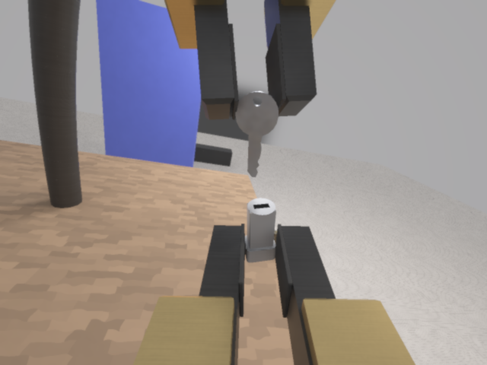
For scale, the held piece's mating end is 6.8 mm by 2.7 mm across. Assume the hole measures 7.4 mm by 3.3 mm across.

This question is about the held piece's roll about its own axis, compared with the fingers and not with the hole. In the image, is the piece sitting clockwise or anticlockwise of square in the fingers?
clockwise
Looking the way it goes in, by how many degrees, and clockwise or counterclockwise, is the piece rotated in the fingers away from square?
It's rotated 15° clockwise away from square.
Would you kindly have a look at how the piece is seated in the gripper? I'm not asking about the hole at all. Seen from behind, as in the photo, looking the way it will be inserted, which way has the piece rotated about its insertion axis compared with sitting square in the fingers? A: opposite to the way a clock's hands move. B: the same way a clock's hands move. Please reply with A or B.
B
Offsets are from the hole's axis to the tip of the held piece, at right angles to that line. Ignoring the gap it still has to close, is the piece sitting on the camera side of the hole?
No
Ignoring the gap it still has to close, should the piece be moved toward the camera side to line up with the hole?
Yes
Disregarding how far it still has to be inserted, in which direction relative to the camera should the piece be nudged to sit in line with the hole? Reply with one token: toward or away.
toward
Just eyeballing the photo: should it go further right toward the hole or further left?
It should go further right.
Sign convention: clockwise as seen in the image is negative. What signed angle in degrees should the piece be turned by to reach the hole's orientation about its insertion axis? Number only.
17
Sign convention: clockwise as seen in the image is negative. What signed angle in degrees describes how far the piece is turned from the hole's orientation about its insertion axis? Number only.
-17
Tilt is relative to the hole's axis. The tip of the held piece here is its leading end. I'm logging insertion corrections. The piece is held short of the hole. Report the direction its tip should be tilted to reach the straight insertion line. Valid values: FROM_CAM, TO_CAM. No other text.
FROM_CAM
